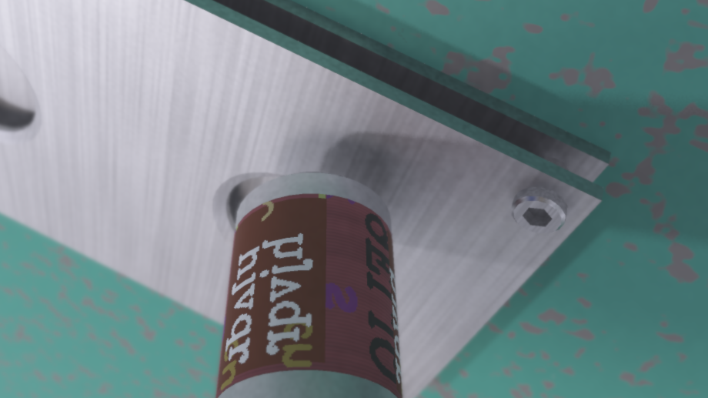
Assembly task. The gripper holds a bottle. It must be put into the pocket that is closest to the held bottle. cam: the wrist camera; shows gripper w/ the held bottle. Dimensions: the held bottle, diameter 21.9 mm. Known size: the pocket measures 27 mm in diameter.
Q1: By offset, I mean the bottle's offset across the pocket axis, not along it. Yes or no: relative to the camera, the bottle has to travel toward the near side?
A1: No

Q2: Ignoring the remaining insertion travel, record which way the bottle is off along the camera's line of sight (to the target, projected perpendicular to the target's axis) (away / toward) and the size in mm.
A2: Toward, 16.9 mm

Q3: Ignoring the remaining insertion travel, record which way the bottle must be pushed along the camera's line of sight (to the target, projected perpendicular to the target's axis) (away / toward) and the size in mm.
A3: Away, 16.9 mm

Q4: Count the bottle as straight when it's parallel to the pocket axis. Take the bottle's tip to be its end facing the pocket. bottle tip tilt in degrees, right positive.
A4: -20

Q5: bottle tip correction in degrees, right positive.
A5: 20
